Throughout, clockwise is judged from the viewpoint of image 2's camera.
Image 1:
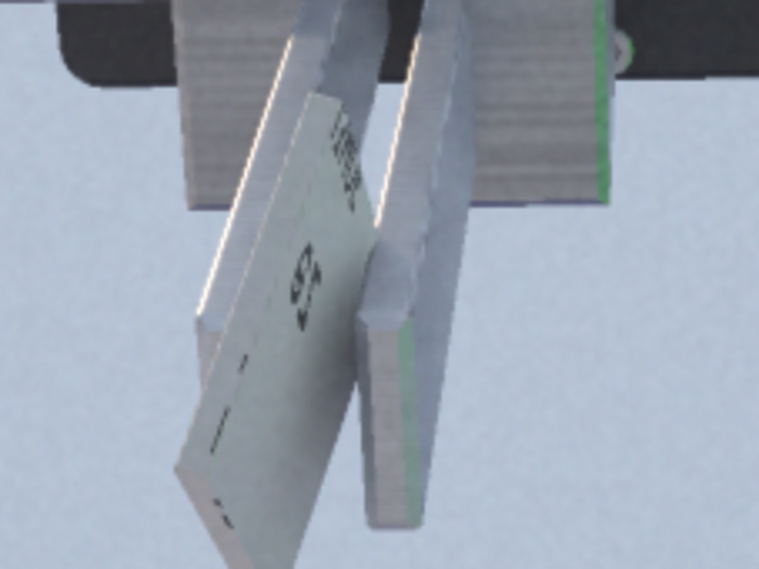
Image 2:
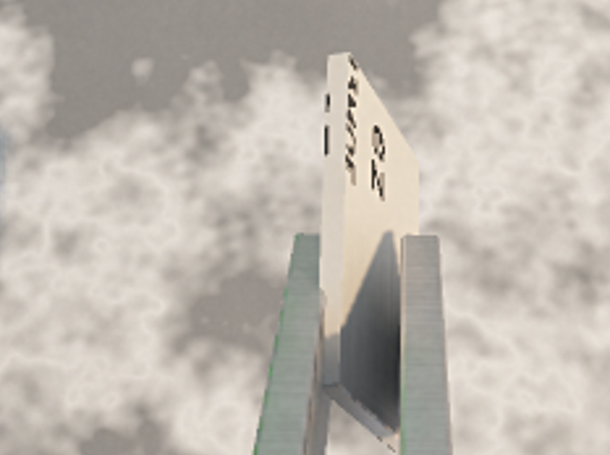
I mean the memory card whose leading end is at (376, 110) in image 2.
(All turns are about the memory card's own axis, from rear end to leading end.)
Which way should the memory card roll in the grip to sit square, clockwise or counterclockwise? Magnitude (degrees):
17° clockwise
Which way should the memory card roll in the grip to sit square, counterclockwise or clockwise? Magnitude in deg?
17° clockwise
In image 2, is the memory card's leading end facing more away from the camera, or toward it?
Away
